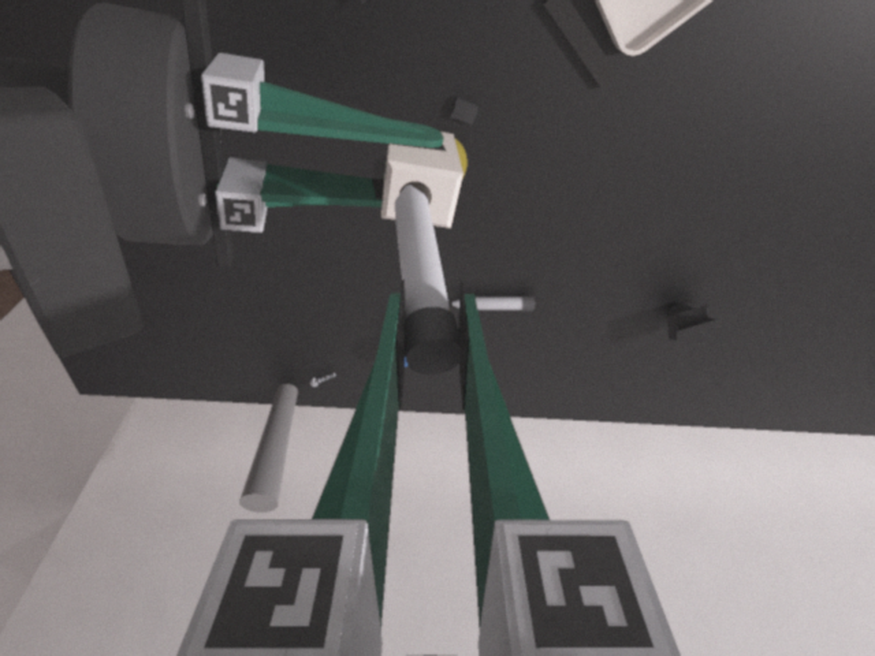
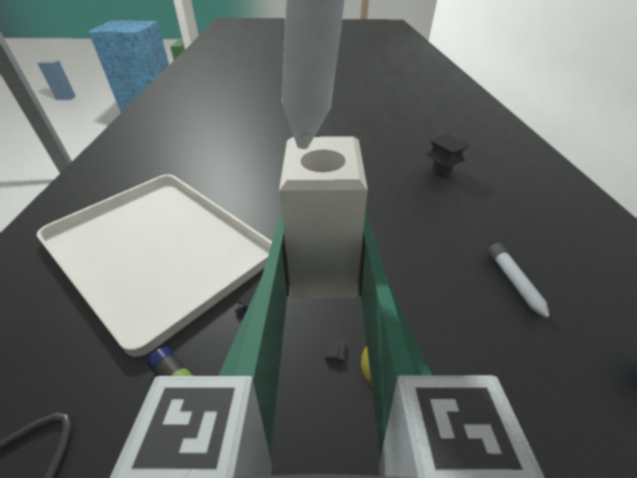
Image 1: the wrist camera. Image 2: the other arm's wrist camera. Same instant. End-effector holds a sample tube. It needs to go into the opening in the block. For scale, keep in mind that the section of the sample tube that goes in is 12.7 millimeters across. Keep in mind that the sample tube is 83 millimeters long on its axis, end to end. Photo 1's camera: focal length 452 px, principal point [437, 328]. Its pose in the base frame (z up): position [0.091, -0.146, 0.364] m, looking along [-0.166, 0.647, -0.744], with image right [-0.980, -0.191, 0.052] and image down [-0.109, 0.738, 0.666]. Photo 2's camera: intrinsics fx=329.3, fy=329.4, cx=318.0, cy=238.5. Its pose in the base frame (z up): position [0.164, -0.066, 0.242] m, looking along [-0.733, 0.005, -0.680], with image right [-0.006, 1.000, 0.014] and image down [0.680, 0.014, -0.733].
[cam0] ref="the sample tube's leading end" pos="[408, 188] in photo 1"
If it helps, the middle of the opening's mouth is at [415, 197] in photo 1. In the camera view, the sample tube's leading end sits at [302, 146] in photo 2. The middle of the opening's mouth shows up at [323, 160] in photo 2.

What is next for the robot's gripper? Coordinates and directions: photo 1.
Swing the sample tube's tail end 4° left and 8° to the near side, pivoting on its tip. Move the sample tube 2 mm right and 6 mm to the far side. Then slide it straight in.
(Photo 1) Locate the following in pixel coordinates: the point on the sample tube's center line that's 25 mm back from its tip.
[414, 227]
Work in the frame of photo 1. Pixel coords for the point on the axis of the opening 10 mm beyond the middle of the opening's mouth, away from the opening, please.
[415, 208]
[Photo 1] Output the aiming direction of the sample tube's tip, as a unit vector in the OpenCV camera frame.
[-0.12, -0.74, 0.66]
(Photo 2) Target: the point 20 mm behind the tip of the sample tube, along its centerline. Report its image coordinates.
[309, 67]
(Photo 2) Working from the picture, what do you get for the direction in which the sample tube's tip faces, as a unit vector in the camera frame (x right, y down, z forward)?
[-0.11, 0.79, 0.60]
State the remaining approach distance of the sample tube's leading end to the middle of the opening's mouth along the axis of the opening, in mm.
6 mm
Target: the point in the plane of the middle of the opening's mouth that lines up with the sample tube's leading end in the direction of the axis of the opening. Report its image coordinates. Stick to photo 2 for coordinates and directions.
[303, 166]
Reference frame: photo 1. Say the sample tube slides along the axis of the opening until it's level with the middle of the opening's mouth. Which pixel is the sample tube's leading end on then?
[408, 182]
